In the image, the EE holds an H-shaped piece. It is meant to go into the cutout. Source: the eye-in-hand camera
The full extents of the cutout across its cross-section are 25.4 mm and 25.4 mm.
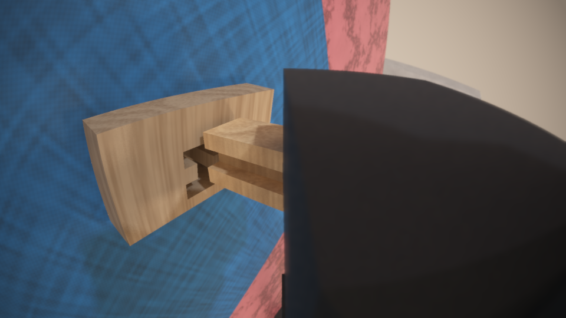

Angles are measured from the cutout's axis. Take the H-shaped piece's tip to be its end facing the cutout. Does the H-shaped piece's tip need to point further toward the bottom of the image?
No
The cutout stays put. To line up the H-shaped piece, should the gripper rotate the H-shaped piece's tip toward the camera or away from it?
Rotate the tip 4° toward the camera.
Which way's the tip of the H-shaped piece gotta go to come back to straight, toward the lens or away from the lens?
Toward
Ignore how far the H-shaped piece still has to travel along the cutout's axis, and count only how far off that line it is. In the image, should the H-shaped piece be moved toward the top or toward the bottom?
Bottom
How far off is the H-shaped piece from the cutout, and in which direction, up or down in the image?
12 mm up
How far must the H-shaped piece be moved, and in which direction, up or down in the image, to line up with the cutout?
12 mm down
